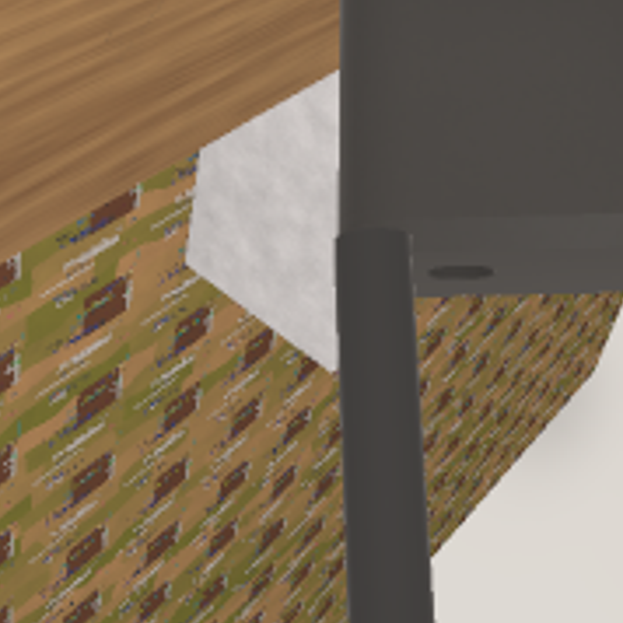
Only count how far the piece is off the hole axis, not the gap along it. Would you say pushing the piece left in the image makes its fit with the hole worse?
Yes
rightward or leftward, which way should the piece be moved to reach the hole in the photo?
rightward
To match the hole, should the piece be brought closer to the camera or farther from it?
Farther
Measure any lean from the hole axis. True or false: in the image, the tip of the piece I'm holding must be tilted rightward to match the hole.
True
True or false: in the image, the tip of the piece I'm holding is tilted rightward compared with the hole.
False
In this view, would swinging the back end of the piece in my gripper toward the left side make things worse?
No
